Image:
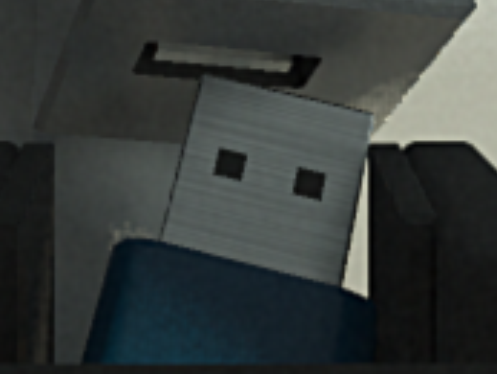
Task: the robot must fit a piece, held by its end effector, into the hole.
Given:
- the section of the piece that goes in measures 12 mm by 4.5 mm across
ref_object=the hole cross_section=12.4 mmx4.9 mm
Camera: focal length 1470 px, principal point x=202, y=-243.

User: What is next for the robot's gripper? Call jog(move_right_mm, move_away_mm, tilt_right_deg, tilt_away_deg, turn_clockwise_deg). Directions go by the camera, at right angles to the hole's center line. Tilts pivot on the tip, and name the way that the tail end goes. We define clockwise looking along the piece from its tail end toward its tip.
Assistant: jog(-4.0, -1.9, 16, -7, 15)

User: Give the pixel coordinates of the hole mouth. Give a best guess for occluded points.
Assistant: x=227, y=65

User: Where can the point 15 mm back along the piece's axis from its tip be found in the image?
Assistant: x=236, y=326

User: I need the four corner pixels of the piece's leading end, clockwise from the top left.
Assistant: x=201, y=70, x=376, y=112, x=371, y=132, x=202, y=91

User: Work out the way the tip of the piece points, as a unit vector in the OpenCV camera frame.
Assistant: [0.24, -0.83, 0.49]

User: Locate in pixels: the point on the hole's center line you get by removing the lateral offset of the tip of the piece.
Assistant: x=228, y=92
